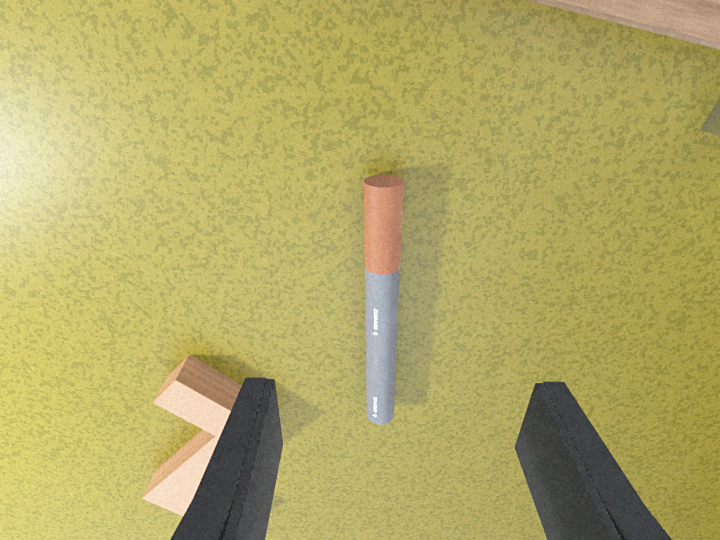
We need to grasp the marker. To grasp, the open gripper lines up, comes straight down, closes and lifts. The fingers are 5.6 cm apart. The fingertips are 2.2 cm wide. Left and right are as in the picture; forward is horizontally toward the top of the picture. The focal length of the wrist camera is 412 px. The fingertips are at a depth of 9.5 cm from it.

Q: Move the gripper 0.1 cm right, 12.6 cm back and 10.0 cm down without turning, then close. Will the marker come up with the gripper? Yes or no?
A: Yes
